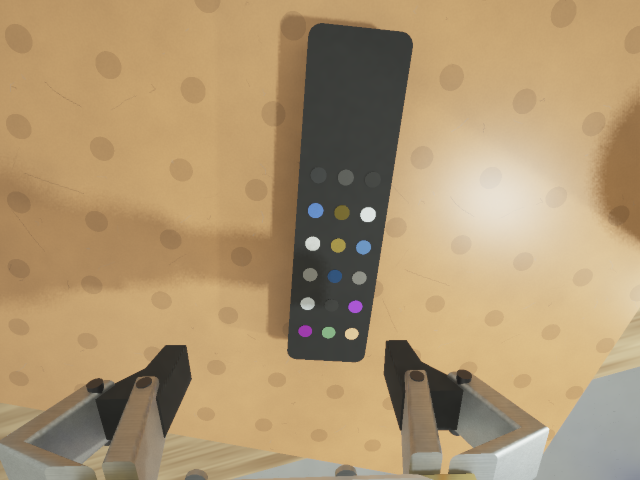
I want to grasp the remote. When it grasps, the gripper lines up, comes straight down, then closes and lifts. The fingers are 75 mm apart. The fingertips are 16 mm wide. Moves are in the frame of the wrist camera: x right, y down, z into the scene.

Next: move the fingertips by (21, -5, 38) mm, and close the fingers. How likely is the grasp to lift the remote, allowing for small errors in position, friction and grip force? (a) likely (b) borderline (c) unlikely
c
